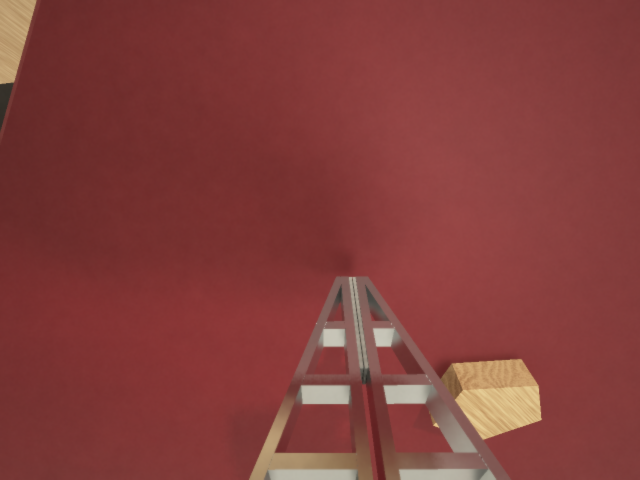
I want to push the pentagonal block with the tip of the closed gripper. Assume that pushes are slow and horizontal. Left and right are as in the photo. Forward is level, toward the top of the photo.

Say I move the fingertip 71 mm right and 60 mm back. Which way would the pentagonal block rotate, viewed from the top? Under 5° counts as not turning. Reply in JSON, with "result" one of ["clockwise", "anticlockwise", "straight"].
{"result": "clockwise"}

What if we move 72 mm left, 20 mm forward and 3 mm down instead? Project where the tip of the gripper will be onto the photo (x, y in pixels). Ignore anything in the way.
(119, 228)
